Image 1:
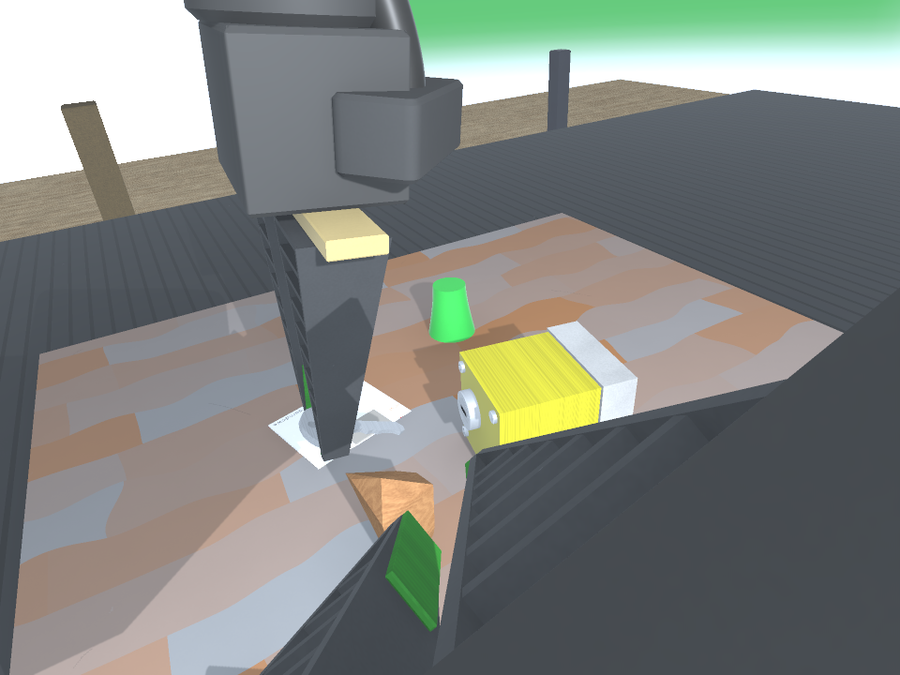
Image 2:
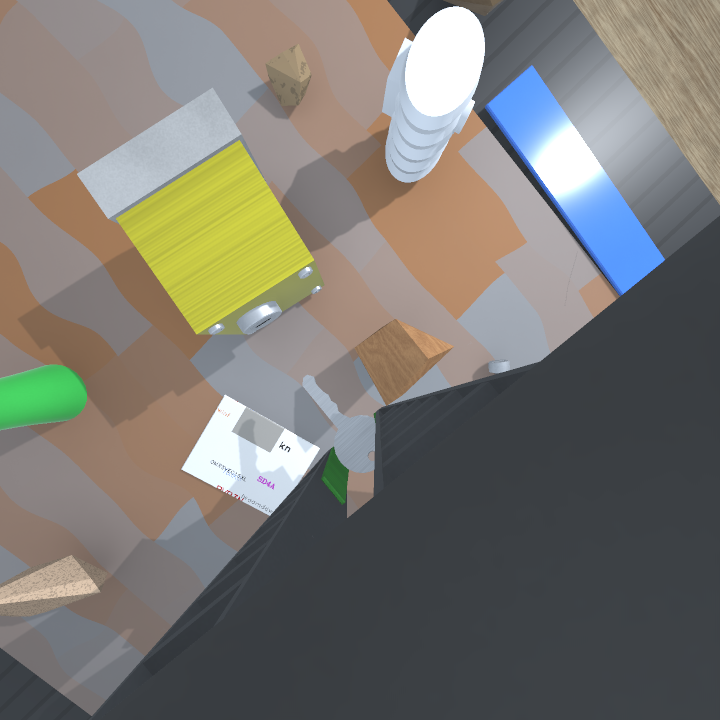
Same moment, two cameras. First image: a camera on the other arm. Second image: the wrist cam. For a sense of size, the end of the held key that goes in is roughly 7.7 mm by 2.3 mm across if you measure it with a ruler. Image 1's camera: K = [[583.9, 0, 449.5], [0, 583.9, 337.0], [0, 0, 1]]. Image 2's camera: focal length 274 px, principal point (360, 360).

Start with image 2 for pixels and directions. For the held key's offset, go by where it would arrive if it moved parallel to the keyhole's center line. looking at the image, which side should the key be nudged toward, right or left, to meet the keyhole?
left

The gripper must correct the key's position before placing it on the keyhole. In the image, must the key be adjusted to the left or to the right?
To the left

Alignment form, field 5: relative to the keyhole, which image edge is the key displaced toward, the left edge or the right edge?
Right edge

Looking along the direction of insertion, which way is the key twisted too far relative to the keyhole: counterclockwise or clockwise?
clockwise

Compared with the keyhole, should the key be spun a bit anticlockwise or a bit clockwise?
anticlockwise

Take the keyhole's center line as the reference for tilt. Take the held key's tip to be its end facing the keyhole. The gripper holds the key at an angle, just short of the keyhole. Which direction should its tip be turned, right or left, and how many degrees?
Right, 6 degrees

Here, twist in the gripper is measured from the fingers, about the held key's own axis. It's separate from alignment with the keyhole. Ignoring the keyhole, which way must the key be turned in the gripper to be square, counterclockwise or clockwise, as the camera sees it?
It must be turned counterclockwise in the gripper.

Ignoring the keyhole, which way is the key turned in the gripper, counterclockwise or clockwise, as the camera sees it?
It's turned clockwise in the gripper.

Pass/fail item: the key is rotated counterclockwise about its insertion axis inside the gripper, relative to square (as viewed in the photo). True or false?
False

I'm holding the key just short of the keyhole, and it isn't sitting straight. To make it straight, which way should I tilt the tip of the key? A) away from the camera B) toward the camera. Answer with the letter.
B

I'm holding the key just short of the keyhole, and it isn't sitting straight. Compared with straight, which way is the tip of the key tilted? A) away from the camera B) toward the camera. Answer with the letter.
A

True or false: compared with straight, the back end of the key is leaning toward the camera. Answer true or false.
true
